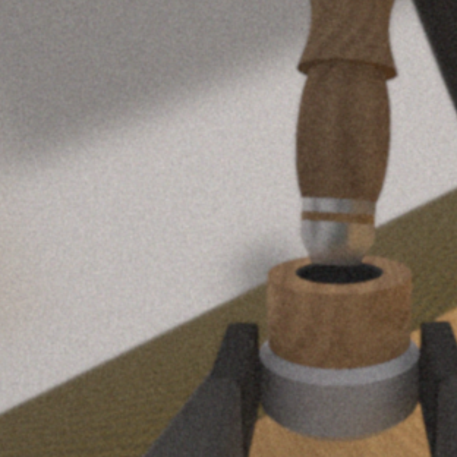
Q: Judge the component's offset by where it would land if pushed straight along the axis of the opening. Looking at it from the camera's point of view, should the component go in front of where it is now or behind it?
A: front

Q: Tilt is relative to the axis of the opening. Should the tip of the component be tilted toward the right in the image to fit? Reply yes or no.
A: yes

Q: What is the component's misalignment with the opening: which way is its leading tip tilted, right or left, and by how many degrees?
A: Left, 4 degrees

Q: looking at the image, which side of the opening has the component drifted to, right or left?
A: left

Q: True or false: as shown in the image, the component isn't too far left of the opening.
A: False

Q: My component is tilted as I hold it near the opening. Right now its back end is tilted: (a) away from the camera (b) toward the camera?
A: a

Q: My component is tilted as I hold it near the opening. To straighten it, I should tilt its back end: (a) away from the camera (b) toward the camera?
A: b

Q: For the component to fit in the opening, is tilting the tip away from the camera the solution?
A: Yes
